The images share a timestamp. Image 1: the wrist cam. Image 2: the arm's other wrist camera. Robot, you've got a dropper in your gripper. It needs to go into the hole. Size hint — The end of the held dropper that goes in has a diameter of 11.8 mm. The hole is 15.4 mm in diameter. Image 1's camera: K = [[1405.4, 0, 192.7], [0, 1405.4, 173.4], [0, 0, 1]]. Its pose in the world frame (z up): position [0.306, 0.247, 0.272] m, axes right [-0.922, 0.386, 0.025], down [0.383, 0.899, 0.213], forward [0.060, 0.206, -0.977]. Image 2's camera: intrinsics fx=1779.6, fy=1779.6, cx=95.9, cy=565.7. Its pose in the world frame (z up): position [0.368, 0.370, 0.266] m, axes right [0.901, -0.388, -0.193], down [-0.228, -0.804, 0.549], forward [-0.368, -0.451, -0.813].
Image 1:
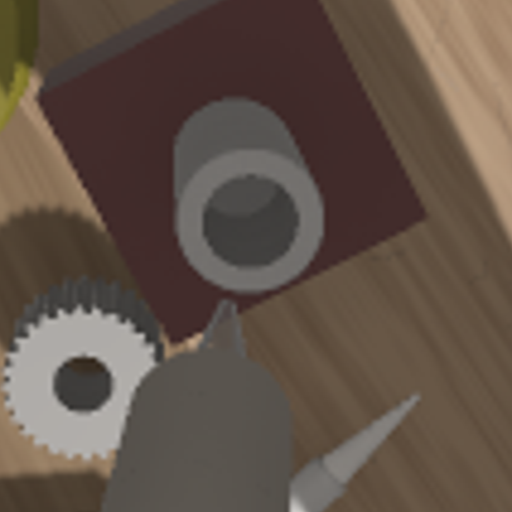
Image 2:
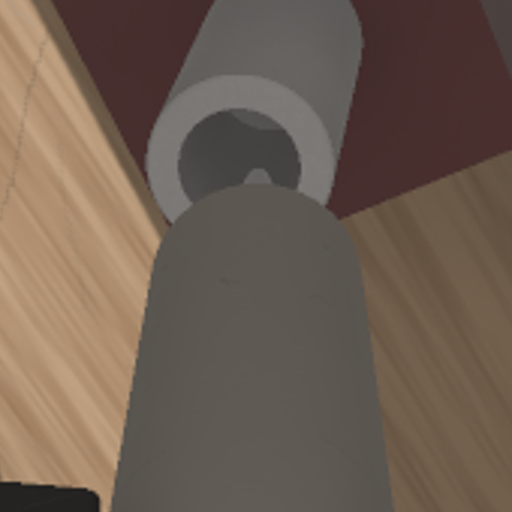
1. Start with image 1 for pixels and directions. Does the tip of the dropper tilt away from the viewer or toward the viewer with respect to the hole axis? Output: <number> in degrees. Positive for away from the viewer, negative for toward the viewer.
-4
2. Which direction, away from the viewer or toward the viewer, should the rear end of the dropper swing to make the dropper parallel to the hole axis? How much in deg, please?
toward, 4°
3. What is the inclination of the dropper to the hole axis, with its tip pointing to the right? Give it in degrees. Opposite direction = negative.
7
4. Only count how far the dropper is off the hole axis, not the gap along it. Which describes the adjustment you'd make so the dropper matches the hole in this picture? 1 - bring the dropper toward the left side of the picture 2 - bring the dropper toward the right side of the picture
2
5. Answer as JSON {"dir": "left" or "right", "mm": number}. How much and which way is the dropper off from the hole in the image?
{"dir": "left", "mm": 6}
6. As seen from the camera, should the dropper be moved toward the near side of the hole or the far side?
near
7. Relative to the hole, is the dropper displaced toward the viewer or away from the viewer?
Away from the viewer
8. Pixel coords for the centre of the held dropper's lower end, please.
(227, 306)
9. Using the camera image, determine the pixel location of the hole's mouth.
(250, 222)
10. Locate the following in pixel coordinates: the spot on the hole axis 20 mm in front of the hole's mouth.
(259, 256)
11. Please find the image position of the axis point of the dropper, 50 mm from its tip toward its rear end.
(201, 482)
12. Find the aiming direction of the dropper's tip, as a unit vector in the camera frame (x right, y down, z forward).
[0.08, -0.30, 0.95]
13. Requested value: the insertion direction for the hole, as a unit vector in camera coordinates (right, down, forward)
[-0.02, -0.21, 0.98]
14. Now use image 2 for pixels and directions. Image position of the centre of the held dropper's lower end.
(257, 178)
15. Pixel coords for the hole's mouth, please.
(239, 168)
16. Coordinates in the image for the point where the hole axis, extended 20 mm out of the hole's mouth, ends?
(216, 232)
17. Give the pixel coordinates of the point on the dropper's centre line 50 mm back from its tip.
(254, 340)
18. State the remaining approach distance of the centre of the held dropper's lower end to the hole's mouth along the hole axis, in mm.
21 mm
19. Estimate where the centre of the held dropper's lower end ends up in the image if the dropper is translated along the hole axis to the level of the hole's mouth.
(278, 114)
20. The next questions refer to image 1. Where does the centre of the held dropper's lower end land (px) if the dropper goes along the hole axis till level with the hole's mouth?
(221, 266)
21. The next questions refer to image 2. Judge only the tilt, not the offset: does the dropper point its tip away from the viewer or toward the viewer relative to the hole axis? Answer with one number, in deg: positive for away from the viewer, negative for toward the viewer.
7
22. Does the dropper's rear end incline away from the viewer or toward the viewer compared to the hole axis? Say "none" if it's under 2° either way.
toward
